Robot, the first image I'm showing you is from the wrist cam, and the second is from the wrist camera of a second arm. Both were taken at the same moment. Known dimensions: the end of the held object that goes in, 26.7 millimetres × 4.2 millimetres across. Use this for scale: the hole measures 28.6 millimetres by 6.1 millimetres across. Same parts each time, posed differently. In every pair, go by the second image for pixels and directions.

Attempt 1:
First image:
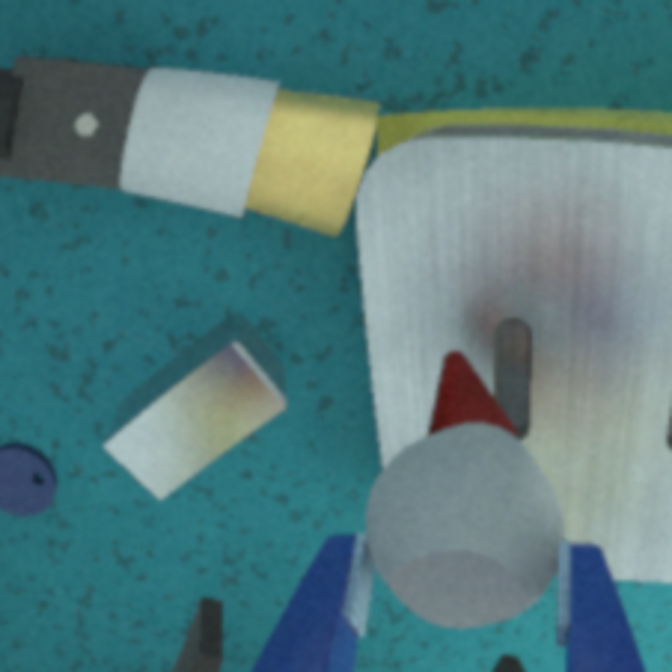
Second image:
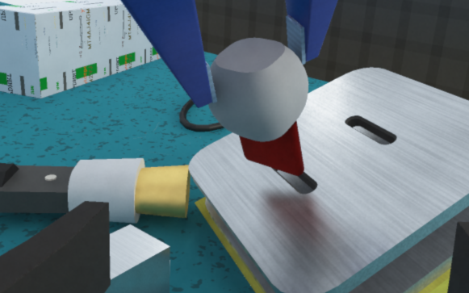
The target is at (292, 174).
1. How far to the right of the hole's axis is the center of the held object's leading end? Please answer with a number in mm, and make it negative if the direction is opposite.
-5.5
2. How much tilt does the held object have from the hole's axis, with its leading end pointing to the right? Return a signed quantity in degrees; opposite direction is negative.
-6
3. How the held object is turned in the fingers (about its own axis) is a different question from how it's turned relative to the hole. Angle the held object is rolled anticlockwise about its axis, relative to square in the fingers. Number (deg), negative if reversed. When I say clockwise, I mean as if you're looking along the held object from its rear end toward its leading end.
27
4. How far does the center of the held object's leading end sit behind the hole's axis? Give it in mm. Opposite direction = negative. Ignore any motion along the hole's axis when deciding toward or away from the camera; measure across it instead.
-0.8
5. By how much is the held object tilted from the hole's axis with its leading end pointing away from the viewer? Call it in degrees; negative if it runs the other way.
9
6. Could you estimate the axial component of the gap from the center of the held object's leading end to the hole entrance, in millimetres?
7.8 mm

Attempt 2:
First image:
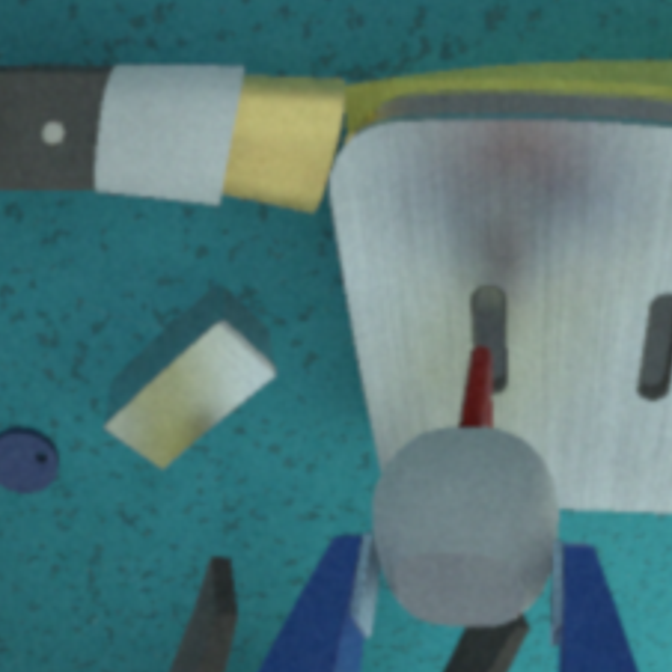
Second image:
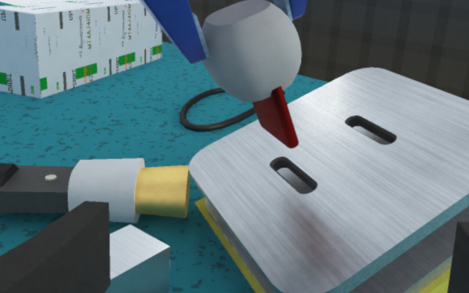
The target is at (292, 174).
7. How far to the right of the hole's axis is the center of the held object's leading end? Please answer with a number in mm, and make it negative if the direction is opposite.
0.0
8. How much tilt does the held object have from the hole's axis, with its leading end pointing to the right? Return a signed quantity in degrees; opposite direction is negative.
0
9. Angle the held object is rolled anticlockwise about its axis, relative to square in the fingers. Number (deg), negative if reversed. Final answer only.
0
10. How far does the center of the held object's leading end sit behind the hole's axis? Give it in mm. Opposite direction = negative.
0.0
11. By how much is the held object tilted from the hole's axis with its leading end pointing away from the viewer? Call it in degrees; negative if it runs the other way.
0
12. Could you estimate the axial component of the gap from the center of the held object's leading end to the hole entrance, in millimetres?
18.9 mm

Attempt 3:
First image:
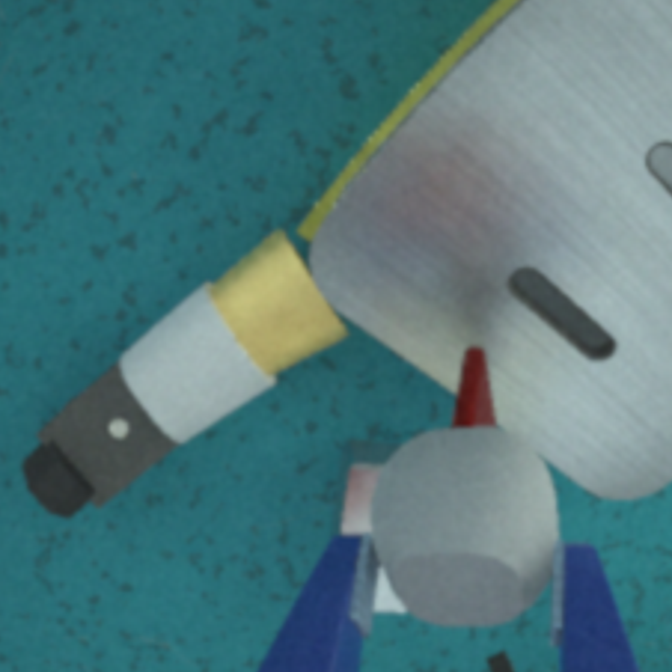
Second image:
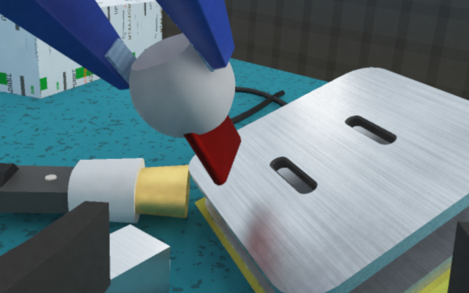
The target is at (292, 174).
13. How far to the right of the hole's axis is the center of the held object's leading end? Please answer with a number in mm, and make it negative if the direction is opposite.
-20.5
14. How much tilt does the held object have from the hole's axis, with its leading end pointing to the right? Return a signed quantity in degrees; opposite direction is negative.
7
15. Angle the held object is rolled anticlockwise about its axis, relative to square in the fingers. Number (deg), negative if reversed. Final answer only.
6
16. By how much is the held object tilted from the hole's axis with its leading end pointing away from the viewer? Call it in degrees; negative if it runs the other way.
2
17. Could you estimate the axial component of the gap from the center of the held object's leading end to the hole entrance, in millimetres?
15.3 mm

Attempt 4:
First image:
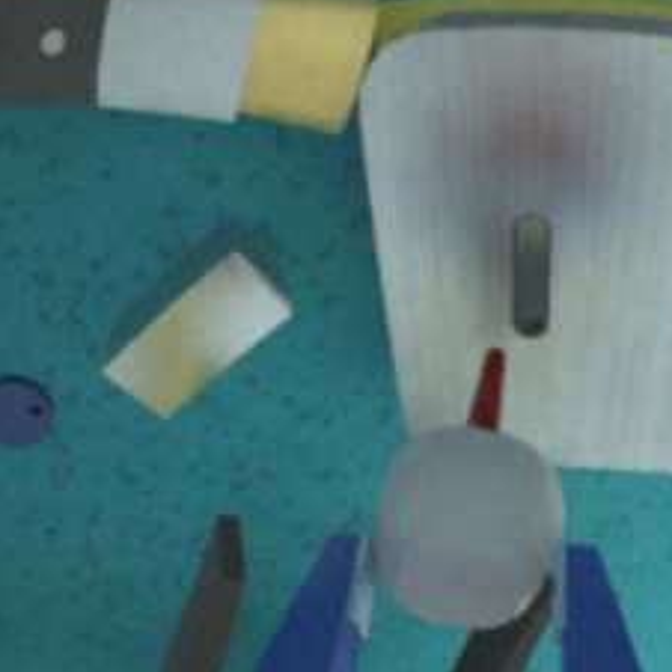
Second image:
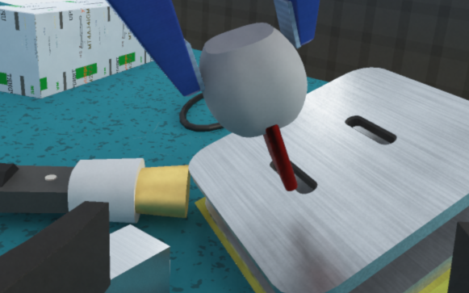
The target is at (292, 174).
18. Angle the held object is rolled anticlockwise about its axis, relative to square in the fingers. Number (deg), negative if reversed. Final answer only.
-14
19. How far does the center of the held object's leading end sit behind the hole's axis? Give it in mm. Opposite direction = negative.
-19.8
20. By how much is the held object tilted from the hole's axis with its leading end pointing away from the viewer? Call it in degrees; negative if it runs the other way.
-2
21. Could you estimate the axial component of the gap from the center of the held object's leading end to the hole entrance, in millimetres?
16.6 mm
